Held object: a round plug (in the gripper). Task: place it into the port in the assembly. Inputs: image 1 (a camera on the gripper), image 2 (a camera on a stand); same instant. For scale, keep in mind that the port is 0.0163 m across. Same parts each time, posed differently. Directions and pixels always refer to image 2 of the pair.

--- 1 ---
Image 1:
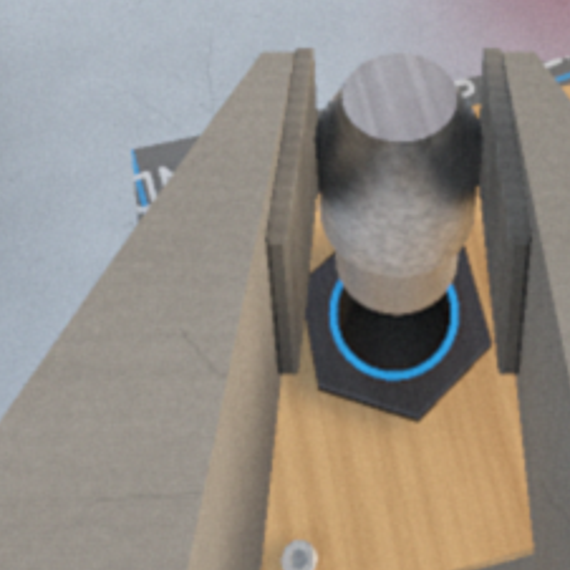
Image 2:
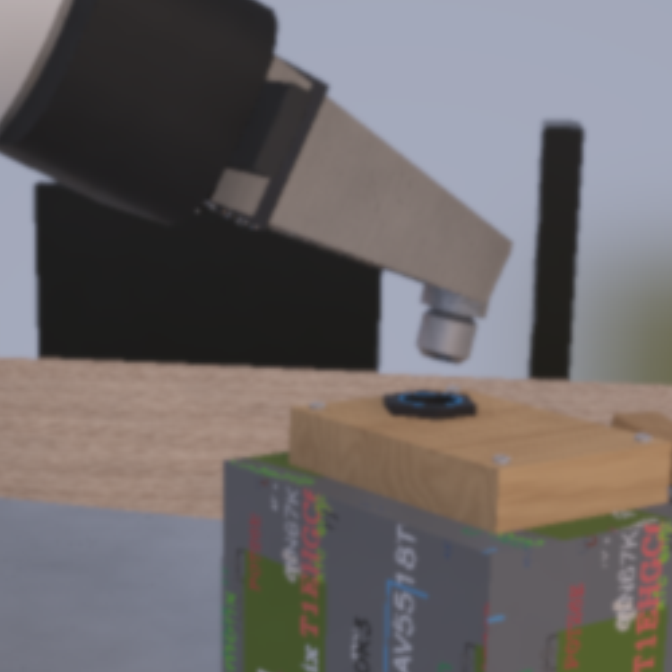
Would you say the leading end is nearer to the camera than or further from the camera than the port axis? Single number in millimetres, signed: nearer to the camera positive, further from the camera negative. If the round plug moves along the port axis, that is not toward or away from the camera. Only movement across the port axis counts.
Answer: -0.9
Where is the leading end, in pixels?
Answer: [440, 359]

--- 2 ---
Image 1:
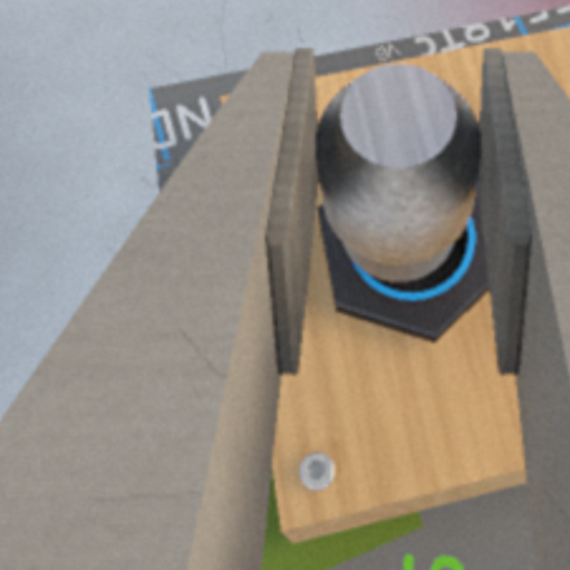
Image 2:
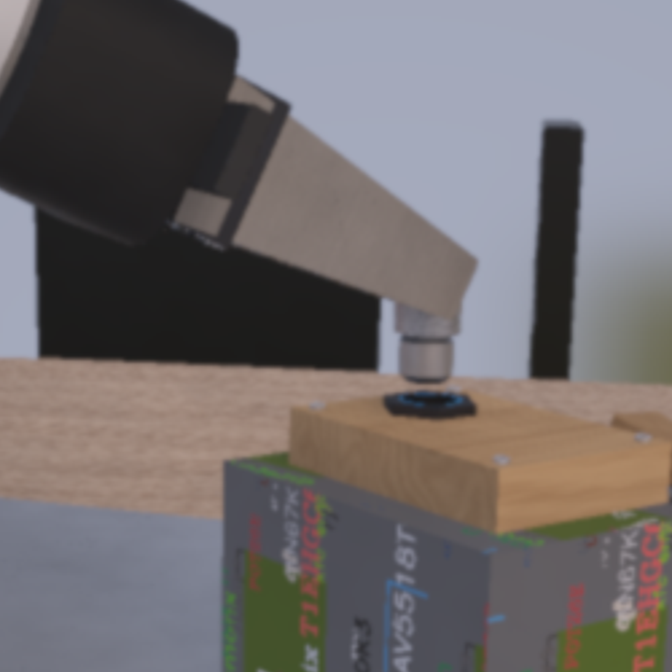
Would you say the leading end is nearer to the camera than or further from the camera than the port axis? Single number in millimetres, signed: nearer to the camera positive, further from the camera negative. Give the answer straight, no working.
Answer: -1.2
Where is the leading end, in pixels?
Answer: [425, 381]

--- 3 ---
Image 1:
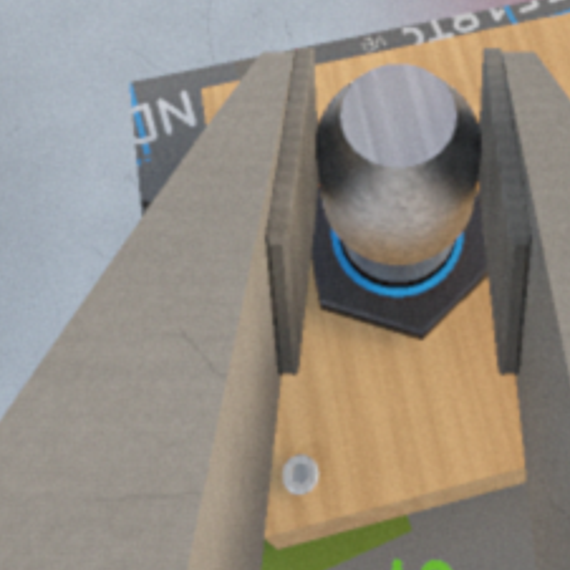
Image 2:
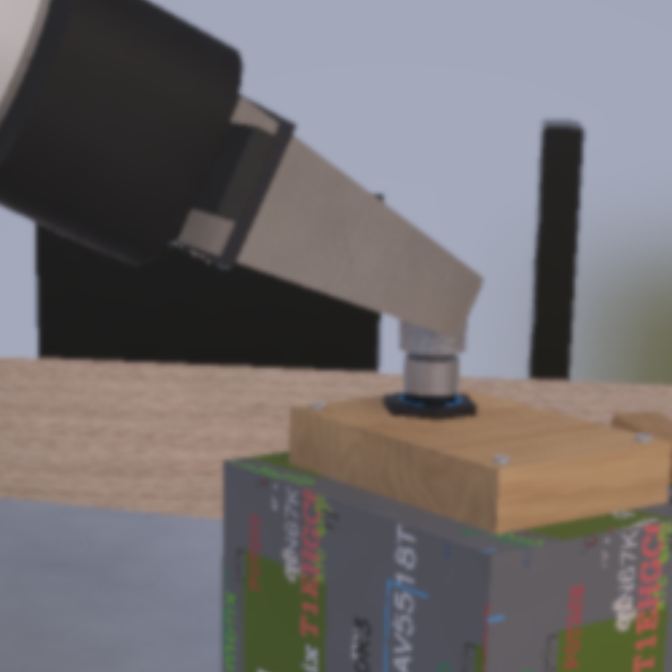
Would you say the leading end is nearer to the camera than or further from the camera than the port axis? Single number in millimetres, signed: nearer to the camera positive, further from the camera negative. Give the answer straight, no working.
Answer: +0.1
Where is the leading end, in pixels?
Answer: [430, 398]
